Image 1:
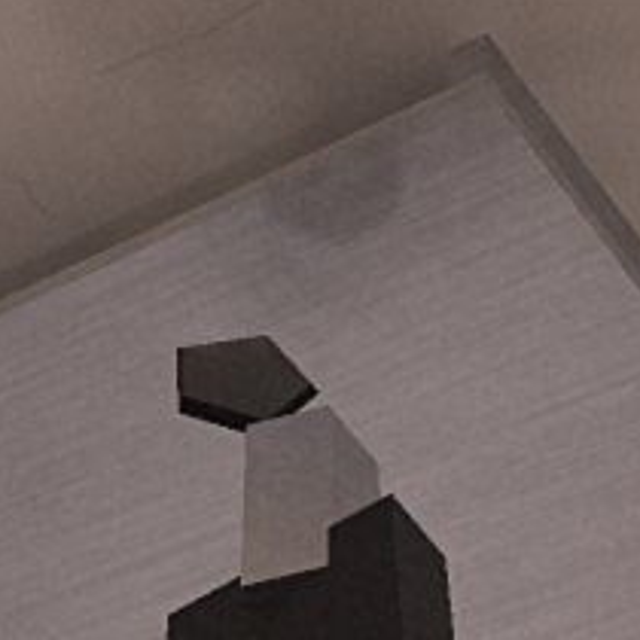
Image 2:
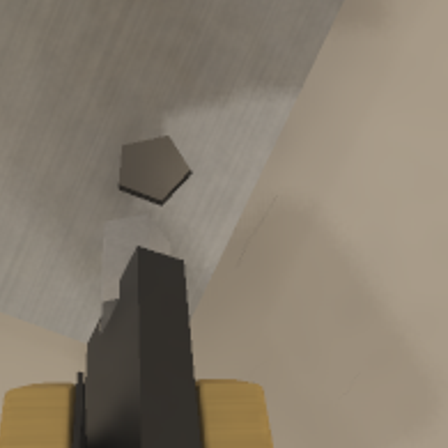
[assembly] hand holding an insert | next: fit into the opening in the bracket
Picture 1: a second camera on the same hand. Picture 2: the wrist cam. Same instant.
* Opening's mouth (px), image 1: (241, 386)
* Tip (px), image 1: (305, 458)
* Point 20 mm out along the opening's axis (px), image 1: (204, 635)
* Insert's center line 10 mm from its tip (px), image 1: (306, 570)
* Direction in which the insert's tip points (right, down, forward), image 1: [-0.02, -0.39, 0.92]
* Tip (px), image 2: (133, 239)
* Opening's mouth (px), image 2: (152, 170)
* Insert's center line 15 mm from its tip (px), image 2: (134, 327)
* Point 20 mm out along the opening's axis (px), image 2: (155, 244)
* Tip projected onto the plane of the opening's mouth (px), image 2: (133, 207)
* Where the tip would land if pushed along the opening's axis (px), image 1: (315, 357)
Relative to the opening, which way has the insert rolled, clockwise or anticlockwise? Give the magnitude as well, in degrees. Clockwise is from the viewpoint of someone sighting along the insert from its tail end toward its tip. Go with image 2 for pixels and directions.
0 deg
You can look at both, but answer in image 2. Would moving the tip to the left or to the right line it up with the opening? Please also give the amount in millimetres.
3 mm right
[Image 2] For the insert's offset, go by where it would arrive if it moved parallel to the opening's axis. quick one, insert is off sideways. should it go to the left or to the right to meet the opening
to the right
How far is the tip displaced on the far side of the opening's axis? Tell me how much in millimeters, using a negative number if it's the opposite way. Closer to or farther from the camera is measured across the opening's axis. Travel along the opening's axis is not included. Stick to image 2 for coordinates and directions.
6
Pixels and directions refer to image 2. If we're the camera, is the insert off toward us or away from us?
away from us
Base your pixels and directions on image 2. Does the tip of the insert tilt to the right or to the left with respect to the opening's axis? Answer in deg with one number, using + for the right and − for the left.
-1
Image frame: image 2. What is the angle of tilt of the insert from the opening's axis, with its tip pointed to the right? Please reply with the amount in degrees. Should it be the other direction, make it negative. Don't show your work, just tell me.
-1
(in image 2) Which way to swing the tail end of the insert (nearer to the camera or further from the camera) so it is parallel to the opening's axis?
Nearer
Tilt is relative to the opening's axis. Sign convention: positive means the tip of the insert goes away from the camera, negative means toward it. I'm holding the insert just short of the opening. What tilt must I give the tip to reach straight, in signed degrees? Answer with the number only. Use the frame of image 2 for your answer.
11
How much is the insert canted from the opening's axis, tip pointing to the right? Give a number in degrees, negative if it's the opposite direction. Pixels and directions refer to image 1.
-4
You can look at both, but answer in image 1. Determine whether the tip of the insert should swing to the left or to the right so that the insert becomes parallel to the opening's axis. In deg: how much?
4 deg right
